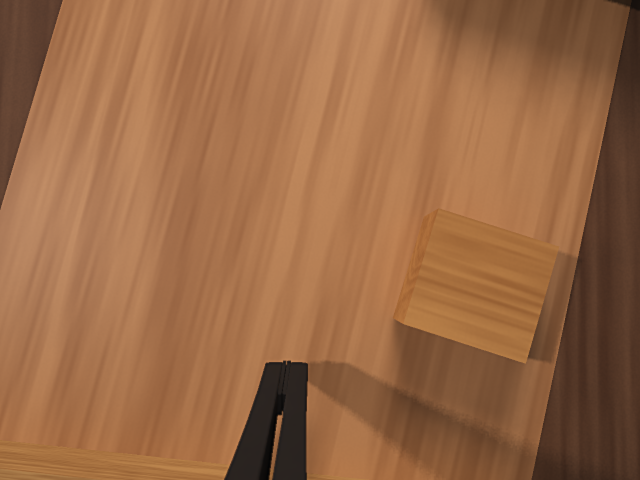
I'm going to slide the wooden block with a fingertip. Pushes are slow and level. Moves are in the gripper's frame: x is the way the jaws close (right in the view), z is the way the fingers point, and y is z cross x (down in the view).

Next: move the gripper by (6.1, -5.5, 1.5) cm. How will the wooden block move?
It slides, and turns clockwise by about 25° (seen from above).

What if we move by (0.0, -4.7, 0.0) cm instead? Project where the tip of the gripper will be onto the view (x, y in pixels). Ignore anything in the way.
(286, 224)

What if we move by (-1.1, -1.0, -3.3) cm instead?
(234, 391)
